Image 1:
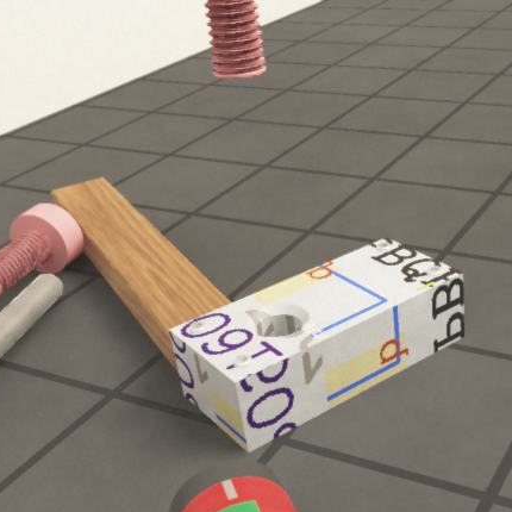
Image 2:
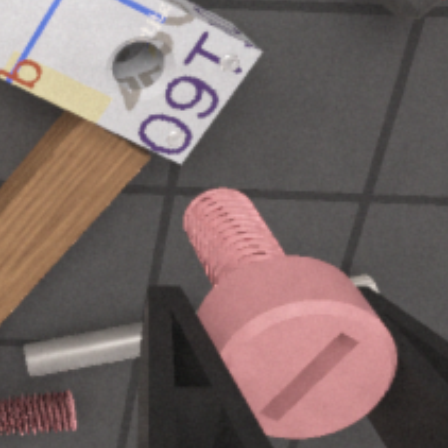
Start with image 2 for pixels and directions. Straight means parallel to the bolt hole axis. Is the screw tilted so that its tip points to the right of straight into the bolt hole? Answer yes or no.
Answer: yes

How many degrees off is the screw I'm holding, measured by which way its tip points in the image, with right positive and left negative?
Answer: 2°

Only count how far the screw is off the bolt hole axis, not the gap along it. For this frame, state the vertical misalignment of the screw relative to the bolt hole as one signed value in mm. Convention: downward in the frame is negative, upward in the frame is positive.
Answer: -2 mm

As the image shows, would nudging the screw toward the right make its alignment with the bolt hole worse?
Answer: No

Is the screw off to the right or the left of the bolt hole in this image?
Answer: The left

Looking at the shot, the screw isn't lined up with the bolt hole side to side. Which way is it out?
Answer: Left
